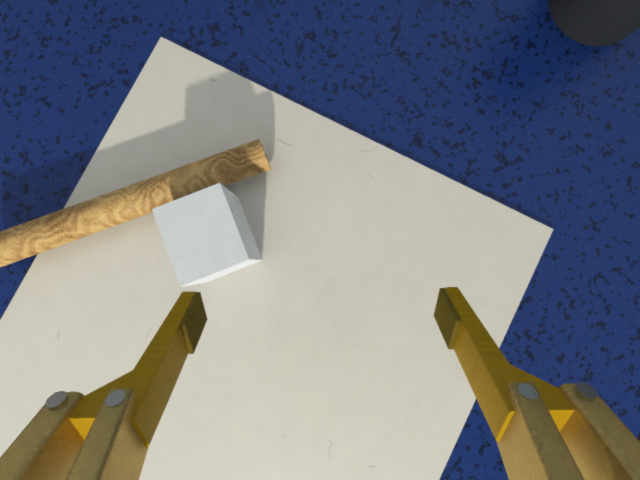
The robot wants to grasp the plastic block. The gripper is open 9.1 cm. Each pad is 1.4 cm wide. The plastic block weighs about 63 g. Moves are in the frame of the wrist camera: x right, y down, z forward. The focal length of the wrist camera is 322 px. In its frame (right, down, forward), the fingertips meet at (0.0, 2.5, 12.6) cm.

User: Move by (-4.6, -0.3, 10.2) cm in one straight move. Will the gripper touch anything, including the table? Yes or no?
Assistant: Yes
